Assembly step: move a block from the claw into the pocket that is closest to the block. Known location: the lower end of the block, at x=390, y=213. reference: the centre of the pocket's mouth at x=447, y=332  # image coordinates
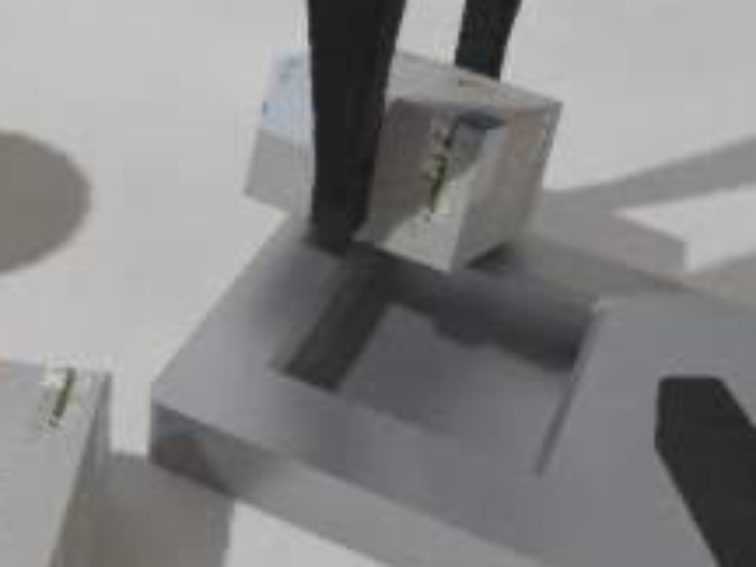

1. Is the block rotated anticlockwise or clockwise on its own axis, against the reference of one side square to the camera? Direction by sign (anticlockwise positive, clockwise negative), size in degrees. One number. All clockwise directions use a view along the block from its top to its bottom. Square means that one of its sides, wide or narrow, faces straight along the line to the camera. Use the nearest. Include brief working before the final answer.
Across its bottom, its midline runs from x=300, y=178 to x=487, y=250
Square to the camera, that would run from x=288, y=186 to x=494, y=240
So it's rolled about 21° clockwise
So: -21

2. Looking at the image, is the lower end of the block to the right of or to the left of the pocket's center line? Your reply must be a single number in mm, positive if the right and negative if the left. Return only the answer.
-14.3

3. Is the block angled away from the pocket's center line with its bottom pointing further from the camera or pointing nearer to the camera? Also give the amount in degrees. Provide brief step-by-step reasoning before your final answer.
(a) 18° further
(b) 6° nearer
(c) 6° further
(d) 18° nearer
If it were straight, the block would be seen about 54° from end-on
It's seen about 72° from end-on
Its top leans 72 - 54 = 18° further from the camera, so its bottom points nearer to the camera
So: d

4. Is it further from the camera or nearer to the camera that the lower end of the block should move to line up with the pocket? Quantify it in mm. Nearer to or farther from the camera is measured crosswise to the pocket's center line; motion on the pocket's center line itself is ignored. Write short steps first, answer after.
Bottom at x=390, y=213, pocket at x=447, y=332
Gap along the axis ≈ 7.8 mm
Pushed straight in, it lands at x=385, y=245
Its miss has a component of 73.1 px further from the camera
Scale that way ≈ 3.43 px/mm
Offset = 73.1 / 3.43 = 21.3 mm
So: 21.3 mm nearer

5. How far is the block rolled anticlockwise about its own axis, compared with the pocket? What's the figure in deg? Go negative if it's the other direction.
-8
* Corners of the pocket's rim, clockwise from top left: x=378, y=226, x=598, y=304, x=533, y=463, x=281, y=364
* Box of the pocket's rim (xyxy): [281, 226, 598, 463]
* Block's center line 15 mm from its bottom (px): x=409, y=138
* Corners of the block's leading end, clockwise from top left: x=248, y=195, x=346, y=163, x=523, y=229, x=445, y=274
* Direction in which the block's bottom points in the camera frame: [-0.22, 0.95, 0.23]
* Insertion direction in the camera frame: [-0.11, 0.84, 0.53]
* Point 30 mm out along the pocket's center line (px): x=476, y=197
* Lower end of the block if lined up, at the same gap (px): x=454, y=299
